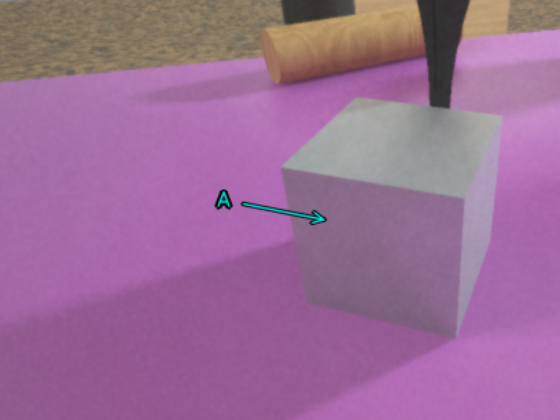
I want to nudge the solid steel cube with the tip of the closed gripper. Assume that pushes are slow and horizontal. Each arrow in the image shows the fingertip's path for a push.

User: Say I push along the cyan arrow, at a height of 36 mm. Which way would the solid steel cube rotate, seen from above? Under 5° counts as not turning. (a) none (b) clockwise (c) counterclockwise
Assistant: c
